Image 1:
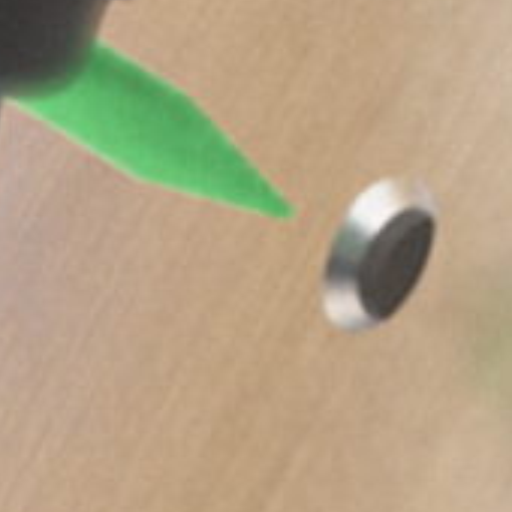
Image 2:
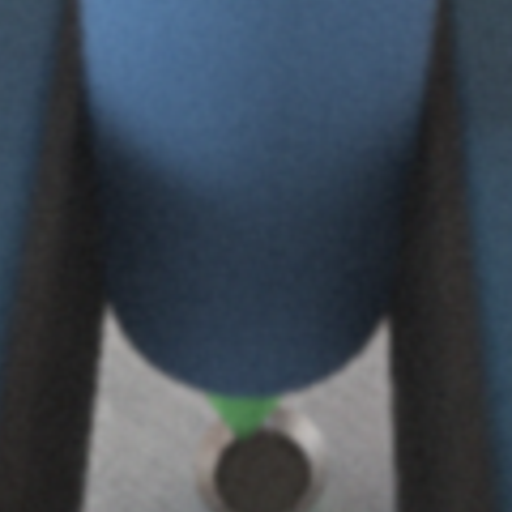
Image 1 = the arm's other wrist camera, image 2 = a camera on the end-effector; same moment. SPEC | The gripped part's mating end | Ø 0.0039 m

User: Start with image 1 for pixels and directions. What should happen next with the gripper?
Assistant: Tilt the gripped part's rear end 3° toward the bottom of the picture and 5° nearer to the camera, pivoting on its tip. Move the gripped part 1 mm further from the camera. Then guide it straight in.
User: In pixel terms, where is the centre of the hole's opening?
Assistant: (377, 252)
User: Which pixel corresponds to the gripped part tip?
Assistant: (288, 213)
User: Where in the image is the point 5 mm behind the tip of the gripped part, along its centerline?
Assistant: (179, 146)
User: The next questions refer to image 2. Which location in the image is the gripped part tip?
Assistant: (242, 436)
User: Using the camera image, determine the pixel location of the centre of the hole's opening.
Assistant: (261, 466)
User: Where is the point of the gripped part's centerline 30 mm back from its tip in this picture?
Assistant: (255, 69)
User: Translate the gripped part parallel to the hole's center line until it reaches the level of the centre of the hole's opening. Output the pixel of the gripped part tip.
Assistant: (249, 472)
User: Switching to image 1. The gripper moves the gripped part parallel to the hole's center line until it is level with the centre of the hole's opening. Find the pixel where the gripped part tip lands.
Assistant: (380, 263)
